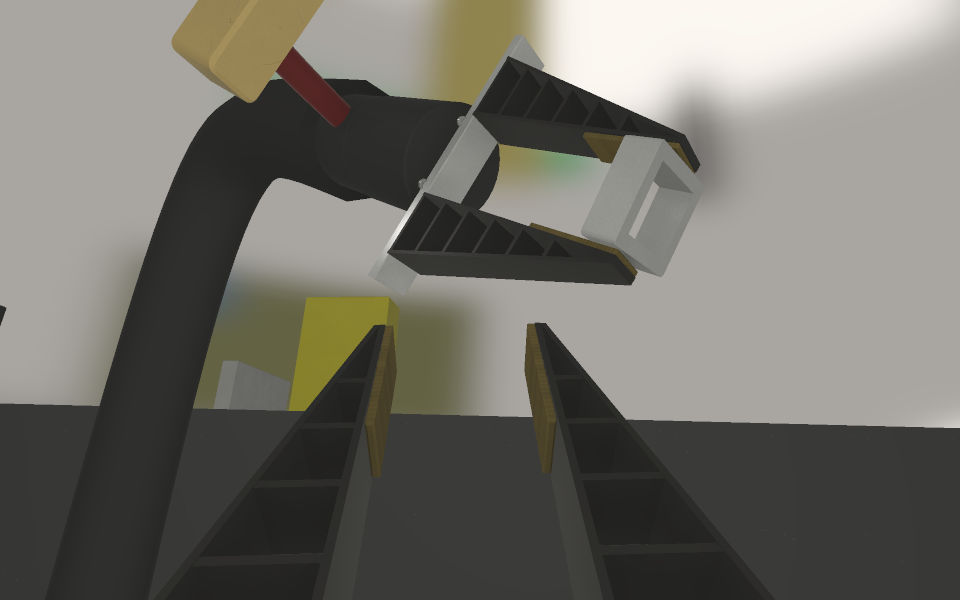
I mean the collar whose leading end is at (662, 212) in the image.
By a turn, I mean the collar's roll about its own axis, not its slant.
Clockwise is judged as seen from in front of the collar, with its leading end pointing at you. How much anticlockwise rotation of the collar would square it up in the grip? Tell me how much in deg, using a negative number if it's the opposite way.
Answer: -9
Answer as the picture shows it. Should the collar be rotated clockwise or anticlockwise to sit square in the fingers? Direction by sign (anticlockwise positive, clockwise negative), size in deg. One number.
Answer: -9
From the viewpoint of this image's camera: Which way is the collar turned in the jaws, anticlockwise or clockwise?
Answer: Anticlockwise
